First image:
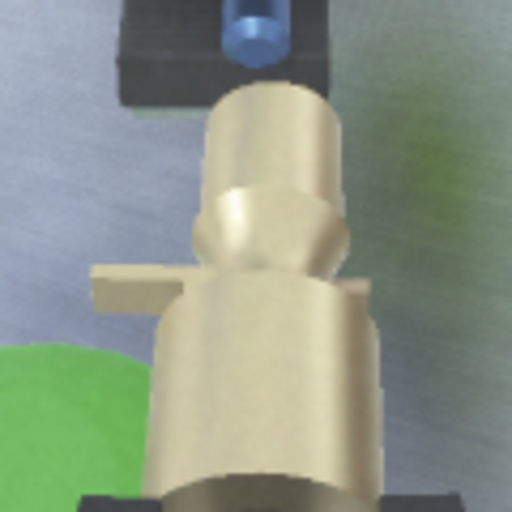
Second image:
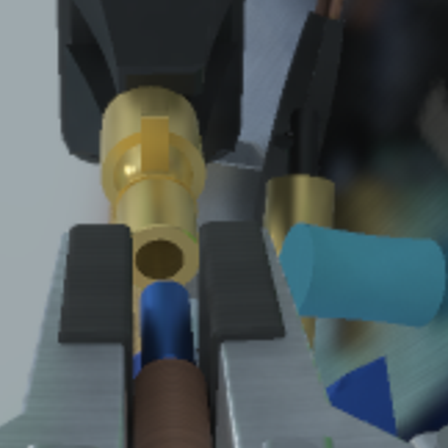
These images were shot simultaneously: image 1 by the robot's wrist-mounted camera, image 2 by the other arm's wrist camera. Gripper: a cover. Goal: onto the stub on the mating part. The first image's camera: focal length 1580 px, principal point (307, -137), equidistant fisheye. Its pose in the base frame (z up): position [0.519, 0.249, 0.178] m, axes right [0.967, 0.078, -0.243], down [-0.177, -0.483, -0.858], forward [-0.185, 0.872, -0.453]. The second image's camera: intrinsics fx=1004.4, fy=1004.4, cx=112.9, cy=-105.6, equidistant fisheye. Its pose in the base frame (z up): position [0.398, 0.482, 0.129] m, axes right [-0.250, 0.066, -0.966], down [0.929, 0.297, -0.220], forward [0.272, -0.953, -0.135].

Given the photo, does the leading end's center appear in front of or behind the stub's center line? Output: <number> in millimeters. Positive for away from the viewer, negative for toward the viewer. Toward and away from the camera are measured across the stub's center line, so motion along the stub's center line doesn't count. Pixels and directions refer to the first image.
-0.4
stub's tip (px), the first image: (255, 52)
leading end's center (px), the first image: (273, 131)
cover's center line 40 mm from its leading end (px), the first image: (263, 486)
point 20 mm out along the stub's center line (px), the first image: (255, 196)
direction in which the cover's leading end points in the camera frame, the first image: [0.00, -0.54, 0.84]
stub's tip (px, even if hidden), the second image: (164, 294)
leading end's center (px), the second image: (159, 260)
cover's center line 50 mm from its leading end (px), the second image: (148, 116)
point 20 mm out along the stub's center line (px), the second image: (160, 223)
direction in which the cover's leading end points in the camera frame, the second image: [0.00, 0.23, -0.97]
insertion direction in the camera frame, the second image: [-0.01, 0.20, -0.98]
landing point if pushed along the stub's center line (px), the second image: (161, 304)
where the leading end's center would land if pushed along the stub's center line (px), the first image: (272, 49)
